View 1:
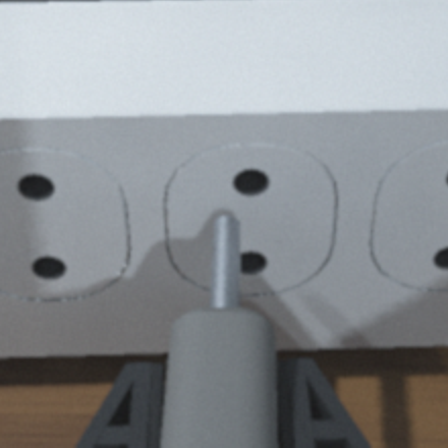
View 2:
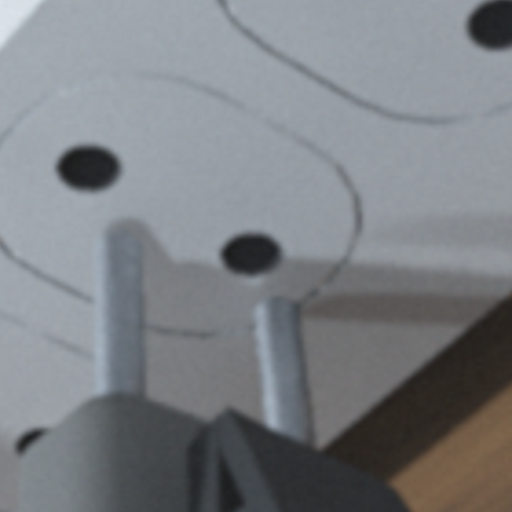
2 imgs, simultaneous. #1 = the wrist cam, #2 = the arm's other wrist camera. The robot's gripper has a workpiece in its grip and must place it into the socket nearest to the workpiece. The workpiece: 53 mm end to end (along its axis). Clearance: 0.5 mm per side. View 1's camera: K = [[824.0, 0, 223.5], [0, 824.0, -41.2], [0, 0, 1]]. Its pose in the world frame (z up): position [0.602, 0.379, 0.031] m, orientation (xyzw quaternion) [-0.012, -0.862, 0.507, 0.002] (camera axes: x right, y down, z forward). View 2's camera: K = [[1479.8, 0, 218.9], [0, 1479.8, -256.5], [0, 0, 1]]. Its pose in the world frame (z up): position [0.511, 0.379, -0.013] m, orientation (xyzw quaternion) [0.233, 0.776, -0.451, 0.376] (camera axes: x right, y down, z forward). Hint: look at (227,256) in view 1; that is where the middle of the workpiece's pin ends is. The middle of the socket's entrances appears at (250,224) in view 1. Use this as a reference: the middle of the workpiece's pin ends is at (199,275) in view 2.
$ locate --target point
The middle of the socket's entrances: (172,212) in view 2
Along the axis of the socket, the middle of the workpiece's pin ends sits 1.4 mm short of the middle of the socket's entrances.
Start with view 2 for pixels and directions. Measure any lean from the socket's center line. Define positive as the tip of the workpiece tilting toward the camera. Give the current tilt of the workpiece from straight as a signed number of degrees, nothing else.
6

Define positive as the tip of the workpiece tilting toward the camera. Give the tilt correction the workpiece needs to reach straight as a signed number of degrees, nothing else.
-6

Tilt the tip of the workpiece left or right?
Right

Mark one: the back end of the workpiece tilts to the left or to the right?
right

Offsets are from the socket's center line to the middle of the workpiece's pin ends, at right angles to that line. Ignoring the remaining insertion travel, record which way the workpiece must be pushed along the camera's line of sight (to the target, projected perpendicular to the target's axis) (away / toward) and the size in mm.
Toward, 7 mm

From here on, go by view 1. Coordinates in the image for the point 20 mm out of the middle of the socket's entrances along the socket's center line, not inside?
(257,327)

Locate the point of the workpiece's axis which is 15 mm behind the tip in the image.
(225,340)

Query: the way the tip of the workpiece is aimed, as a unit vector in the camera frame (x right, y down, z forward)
[0.03, -0.58, 0.82]

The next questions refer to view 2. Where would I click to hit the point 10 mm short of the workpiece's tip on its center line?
(206,372)

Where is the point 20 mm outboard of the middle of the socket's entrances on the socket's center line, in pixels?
(170,398)

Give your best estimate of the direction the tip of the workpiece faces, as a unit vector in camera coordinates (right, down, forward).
[-0.07, -0.58, 0.81]

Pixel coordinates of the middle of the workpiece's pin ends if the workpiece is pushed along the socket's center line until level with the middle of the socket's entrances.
(199,264)

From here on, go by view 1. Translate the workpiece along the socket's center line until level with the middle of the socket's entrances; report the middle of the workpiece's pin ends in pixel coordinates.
(227,250)

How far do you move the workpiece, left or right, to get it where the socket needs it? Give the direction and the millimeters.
4 mm right

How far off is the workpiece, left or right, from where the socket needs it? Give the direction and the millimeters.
4 mm left

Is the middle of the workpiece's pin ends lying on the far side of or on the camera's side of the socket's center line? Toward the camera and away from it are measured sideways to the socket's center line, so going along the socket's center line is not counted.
Far side

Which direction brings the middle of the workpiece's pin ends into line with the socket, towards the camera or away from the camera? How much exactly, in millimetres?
6 mm towards
